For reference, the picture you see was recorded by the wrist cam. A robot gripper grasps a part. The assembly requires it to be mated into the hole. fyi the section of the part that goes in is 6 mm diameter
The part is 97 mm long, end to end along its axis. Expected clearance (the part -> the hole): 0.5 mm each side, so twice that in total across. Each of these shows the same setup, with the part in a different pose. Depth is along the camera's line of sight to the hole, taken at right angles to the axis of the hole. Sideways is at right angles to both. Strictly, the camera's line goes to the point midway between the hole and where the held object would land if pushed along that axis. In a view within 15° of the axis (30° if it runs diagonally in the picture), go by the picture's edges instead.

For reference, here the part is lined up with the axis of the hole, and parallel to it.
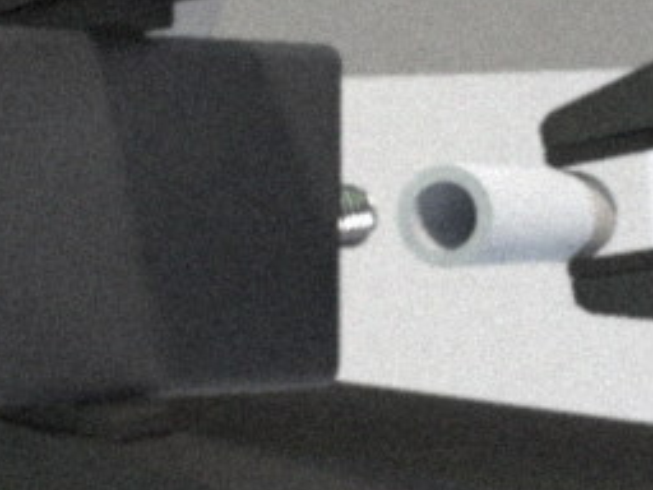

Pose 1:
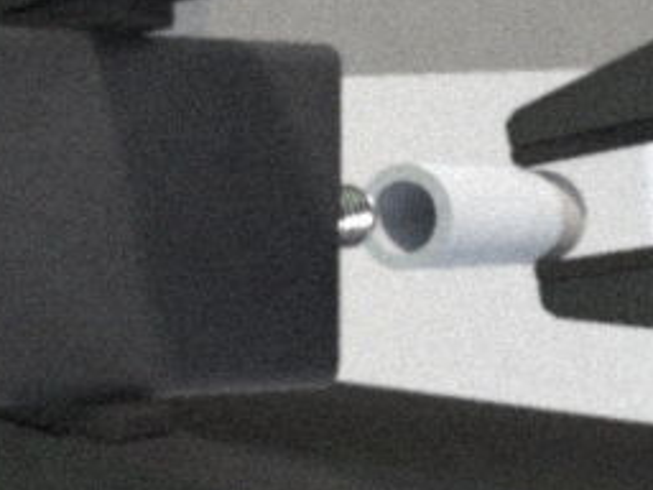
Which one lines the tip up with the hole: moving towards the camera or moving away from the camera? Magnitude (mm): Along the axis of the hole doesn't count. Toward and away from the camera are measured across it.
0 mm

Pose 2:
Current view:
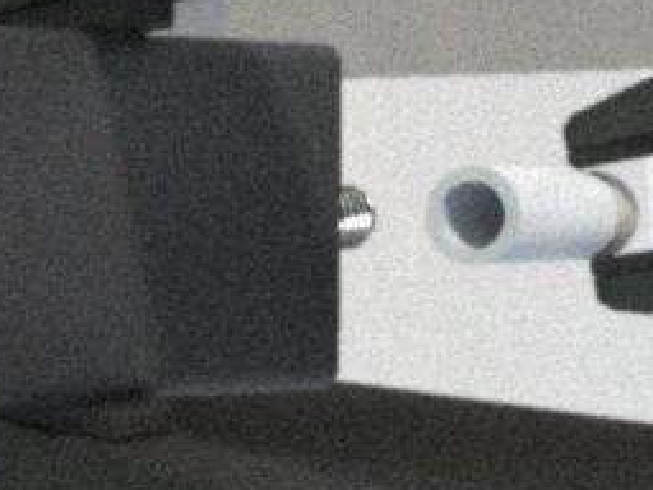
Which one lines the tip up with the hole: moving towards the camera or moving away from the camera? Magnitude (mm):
0 mm

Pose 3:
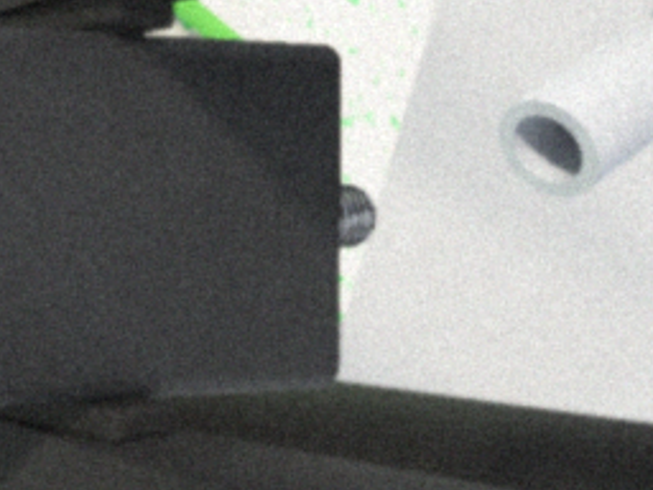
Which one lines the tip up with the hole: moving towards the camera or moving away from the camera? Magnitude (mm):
towards, 3 mm

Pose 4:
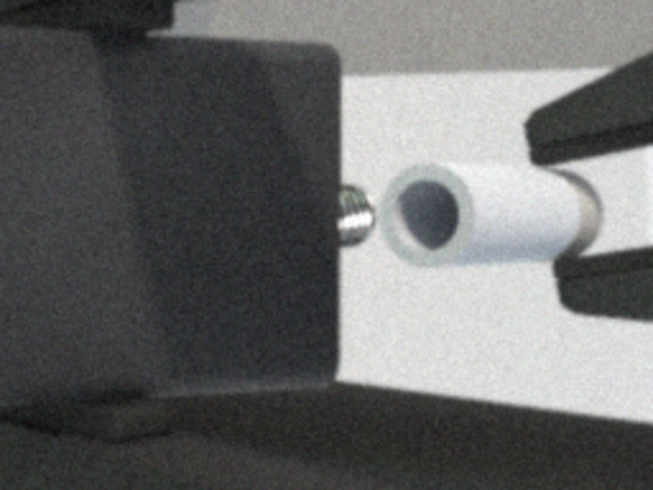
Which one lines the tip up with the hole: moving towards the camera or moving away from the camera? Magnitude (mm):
0 mm

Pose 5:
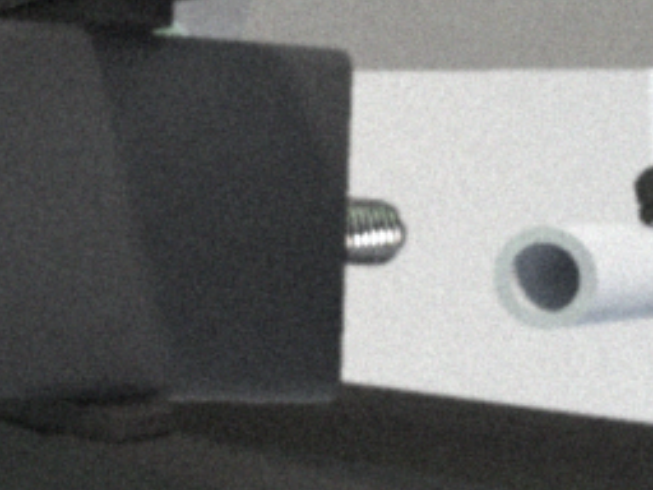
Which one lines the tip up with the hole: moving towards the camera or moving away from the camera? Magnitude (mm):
towards, 2 mm

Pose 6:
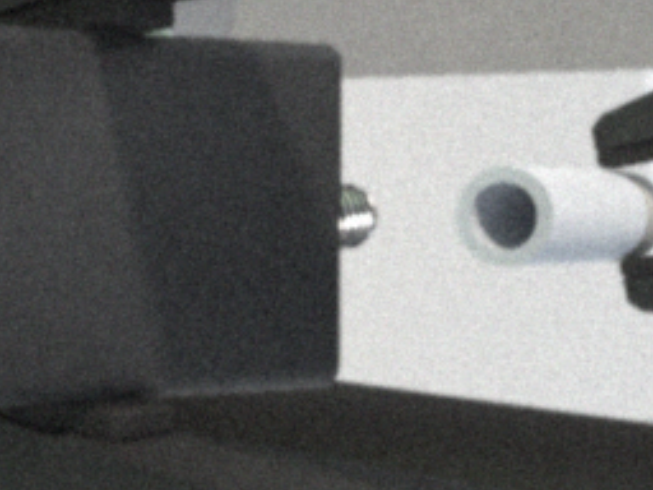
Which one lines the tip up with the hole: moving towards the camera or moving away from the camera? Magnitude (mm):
towards, 2 mm

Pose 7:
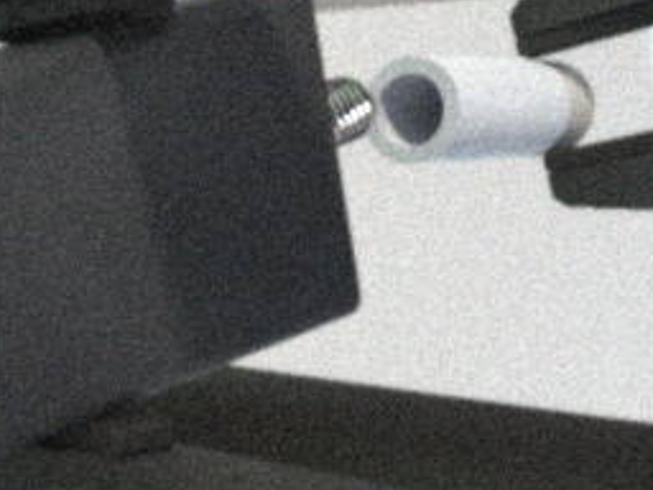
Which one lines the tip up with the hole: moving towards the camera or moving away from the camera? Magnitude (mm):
0 mm
